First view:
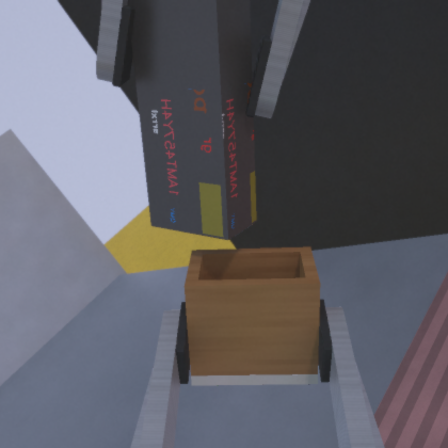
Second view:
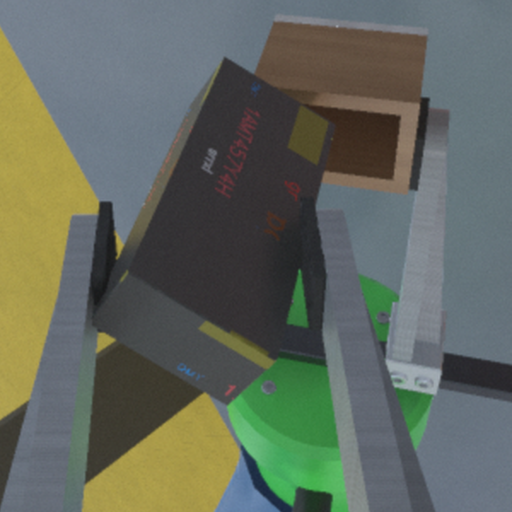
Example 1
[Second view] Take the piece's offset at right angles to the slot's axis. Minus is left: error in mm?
-16.3 mm

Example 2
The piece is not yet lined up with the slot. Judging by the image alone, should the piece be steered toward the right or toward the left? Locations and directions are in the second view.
Toward the right

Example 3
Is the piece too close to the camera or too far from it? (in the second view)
Too close

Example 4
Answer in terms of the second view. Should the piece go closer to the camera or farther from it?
Farther

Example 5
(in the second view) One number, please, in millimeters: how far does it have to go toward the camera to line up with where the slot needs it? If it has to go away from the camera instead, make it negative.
-8.5 mm

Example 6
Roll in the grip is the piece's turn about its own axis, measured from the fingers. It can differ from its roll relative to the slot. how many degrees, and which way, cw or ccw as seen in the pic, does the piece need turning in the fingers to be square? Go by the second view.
30° ccw

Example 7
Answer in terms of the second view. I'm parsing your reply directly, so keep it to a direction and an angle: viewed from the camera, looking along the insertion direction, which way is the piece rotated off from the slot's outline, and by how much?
clockwise 30°

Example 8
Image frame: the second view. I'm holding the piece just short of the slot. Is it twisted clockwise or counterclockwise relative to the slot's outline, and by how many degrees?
Clockwise, 30 degrees.
